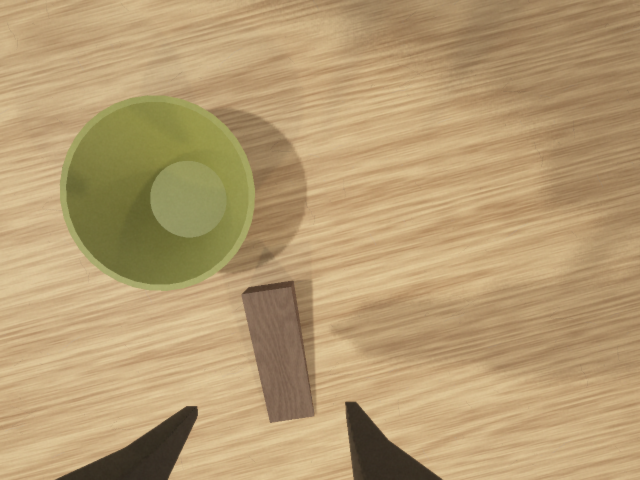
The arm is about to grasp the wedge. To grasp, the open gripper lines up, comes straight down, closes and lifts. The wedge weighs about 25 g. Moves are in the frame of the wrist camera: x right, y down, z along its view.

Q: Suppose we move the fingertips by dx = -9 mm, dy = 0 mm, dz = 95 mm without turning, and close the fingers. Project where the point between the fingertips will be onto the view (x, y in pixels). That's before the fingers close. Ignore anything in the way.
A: (278, 338)

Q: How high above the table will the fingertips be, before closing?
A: 9 mm

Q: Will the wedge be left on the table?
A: No.

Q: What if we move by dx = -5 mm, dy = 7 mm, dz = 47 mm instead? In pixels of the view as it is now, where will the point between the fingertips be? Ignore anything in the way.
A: (275, 378)

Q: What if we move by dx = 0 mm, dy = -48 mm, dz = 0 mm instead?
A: (271, 291)

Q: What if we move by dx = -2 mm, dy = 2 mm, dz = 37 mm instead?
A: (278, 375)

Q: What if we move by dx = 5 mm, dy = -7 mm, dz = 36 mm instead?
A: (290, 358)
